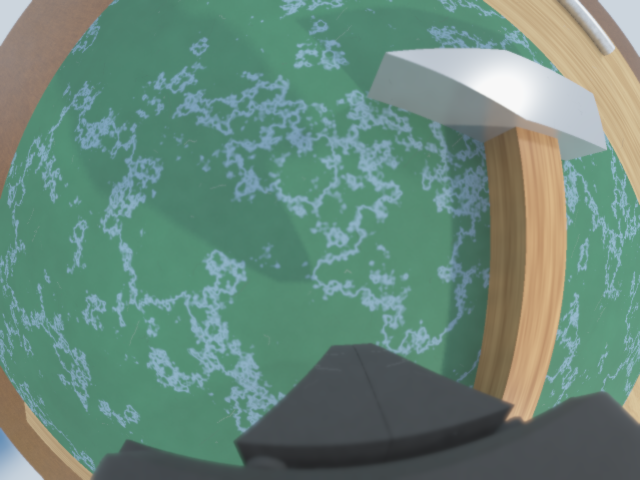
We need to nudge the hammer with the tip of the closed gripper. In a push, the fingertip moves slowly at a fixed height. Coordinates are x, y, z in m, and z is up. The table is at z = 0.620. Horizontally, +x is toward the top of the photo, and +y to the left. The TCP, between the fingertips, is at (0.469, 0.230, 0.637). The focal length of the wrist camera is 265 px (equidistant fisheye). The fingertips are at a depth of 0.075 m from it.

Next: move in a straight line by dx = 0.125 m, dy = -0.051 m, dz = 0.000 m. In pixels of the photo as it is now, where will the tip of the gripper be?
(464, 21)

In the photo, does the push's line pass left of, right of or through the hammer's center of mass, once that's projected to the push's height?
Left of it

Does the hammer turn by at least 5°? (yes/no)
yes
